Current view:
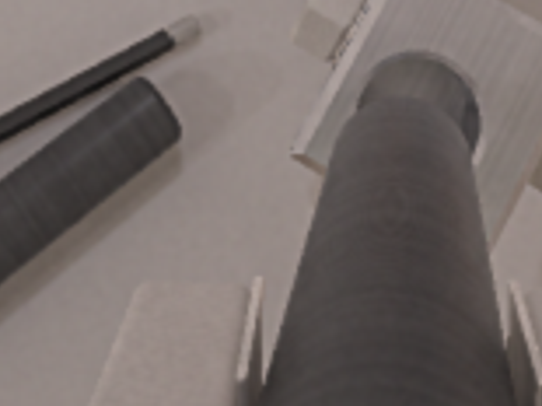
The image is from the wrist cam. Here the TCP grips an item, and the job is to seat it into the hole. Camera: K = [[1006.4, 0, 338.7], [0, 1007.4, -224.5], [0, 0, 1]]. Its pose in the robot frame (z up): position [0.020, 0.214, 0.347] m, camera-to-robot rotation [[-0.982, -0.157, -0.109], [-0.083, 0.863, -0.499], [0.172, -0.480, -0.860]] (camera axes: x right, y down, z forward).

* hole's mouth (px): (418, 123)
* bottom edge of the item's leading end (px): (402, 225)
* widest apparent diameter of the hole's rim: 132 px
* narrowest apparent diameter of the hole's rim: 125 px
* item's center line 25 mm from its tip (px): (398, 215)
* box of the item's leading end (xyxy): [343, 105, 460, 225]
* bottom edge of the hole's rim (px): (419, 190)
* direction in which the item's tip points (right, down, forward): [0.08, 0.08, 0.99]

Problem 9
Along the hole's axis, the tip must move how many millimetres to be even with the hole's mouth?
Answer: Hard to tell from nearly end-on: about 22 to 44 mm. A side view would settle it.
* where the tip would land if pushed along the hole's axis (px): (396, 139)

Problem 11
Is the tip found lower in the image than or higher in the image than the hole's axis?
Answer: lower

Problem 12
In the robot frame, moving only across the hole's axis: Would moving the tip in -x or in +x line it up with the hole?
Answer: -x

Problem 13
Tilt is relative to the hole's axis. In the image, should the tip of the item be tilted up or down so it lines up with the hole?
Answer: down

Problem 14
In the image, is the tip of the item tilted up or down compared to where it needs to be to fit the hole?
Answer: up

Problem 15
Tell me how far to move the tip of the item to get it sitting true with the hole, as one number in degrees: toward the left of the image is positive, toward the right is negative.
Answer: 3°

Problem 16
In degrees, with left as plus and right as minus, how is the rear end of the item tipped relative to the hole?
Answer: +3°

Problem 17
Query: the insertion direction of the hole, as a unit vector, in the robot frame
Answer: [-0.16, -0.33, -0.93]

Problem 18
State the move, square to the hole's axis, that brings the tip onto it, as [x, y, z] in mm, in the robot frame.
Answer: [-3.8, -3.3, 1.8]

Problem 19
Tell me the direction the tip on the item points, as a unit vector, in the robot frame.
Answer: [-0.20, -0.43, -0.88]
